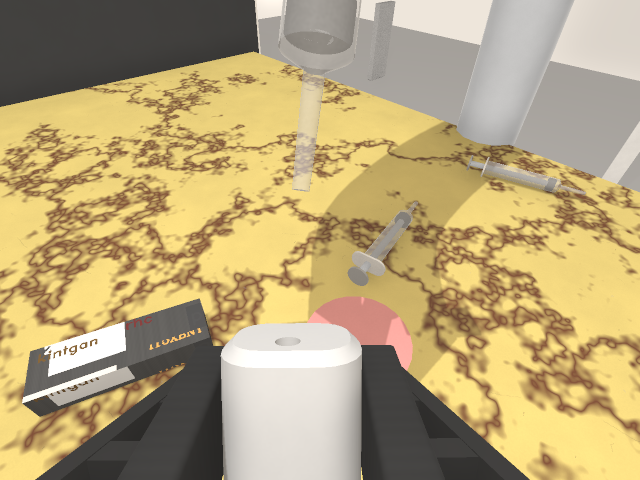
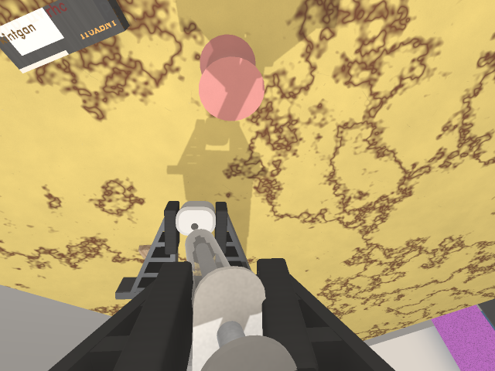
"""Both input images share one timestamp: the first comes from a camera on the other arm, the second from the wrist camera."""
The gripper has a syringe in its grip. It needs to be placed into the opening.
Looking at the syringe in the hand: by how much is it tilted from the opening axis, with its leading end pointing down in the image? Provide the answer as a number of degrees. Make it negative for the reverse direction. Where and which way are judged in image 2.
0.3

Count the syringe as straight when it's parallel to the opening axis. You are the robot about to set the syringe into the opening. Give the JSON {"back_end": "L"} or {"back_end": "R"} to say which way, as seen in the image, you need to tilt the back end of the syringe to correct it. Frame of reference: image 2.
{"back_end": "L"}

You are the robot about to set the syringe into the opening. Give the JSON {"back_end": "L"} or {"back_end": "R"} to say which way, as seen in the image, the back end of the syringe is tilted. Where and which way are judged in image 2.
{"back_end": "R"}

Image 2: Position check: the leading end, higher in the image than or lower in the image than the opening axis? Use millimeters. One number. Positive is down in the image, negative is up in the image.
-3.0
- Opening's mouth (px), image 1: (287, 341)
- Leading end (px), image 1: (300, 190)
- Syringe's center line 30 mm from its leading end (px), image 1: (320, 14)
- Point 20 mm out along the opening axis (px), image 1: (286, 225)
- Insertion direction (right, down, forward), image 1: [0.00, 1.00, 0.07]
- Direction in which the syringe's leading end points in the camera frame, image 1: [-0.12, 0.99, 0.06]
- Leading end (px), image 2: (196, 231)
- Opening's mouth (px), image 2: (194, 226)
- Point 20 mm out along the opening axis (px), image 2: (192, 234)
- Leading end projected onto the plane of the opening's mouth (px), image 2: (198, 221)
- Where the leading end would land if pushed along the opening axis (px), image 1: (301, 335)
